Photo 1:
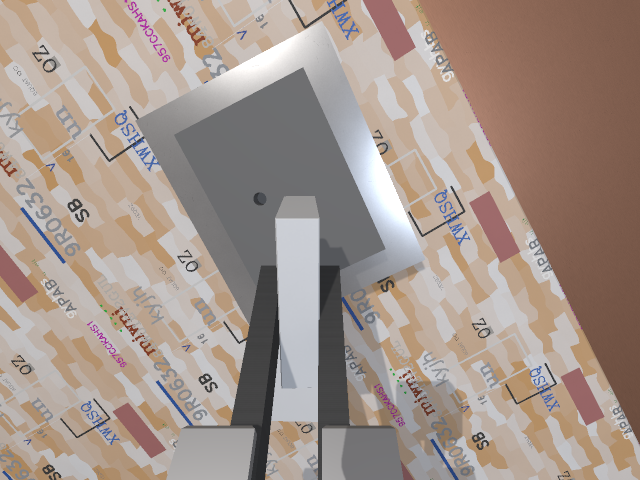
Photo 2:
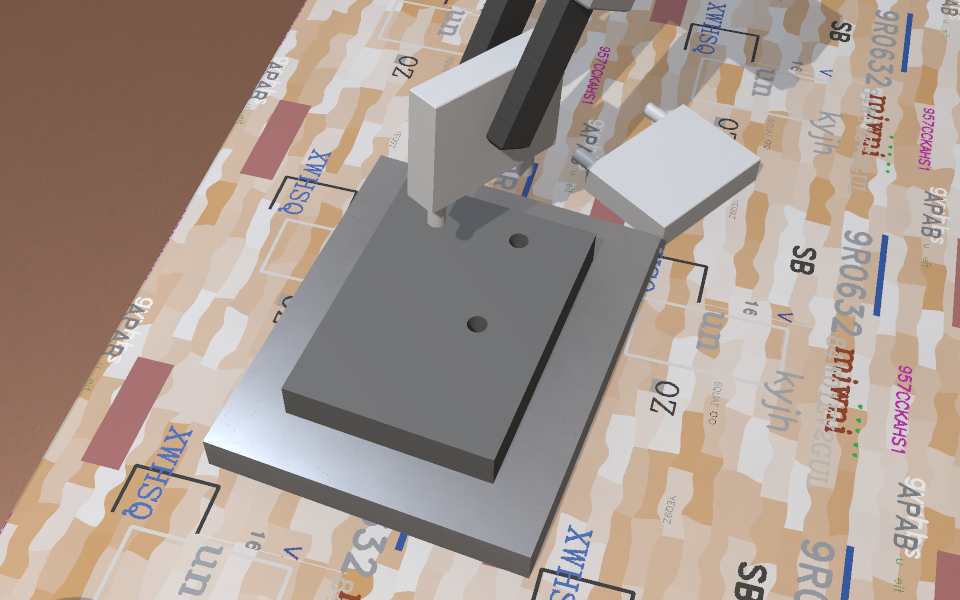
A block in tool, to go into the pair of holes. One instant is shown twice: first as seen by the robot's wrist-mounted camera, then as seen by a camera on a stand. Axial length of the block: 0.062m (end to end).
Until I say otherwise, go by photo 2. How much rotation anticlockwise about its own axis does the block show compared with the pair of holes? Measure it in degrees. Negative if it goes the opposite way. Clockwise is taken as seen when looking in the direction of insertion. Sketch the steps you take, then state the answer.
Across its leading end, its midline runs from x=475, y=192 to x=487, y=201
Matched to the pair of holes, that would run from x=473, y=194 to x=489, y=199
So it's rolled about 26° clockwise
Answer: -26
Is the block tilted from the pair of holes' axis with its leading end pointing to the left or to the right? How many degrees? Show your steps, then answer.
Leading end at x=481, y=196
50 mm back along its center line: x=488, y=90
If it were straight, that would be at x=482, y=99
The difference has a component of 5.4 px to the right
At about 2.81 px/mm, that's 5.4 / 2.81 = 1.9 mm
Its tail end leans asin(1.9 / 50) = 2° that way, so its leading end points to the left
Answer: left, 2°
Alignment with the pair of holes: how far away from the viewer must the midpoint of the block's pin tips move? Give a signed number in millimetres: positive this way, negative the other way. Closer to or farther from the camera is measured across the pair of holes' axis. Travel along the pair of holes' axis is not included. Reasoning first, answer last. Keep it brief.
Leading end at x=481, y=196, pair of holes at x=498, y=281
Gap along the axis ≈ 31.8 mm
Pushed straight in, it lands at x=480, y=251
Its miss has a component of 29.7 px away from the viewer
Scale that way ≈ 1.91 px/mm
Offset = 29.7 / 1.91 = 15.5 mm
Answer: -15.5
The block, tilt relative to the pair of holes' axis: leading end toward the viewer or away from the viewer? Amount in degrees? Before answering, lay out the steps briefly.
Leading end at x=481, y=196
50 mm back along its center line: x=488, y=90
If it were straight, that would be at x=482, y=99
The difference has a component of 9.8 px away from the viewer
At about 1.91 px/mm, that's 9.8 / 1.91 = 5.1 mm
Its tail end leans asin(5.1 / 50) = 6° that way, so its leading end points toward the viewer
Answer: toward, 6°
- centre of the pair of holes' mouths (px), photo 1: x=277, y=232
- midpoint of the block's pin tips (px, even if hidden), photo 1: x=300, y=252
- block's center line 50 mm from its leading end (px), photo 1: x=299, y=295
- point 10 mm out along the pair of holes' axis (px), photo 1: x=275, y=235
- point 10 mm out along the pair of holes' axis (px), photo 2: x=499, y=265
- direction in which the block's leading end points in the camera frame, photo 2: [-0.05, 0.70, 0.71]
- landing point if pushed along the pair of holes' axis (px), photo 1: x=303, y=241
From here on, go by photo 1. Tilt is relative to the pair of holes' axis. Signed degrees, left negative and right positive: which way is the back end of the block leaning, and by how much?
+3°
